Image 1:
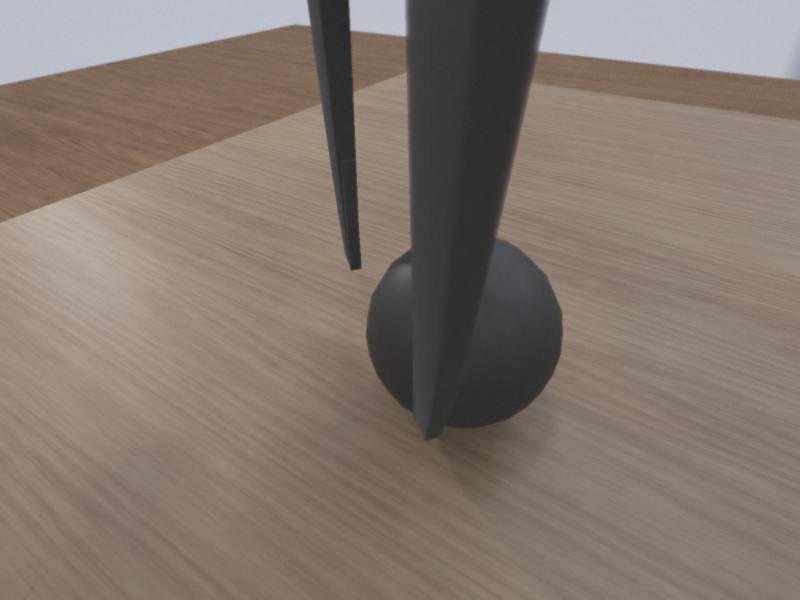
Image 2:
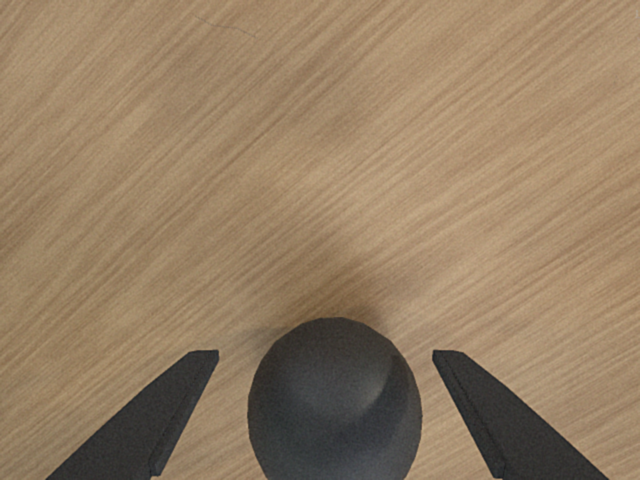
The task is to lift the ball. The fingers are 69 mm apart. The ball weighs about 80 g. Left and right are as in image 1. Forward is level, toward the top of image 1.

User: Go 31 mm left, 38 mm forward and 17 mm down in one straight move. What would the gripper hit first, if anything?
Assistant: Nothing
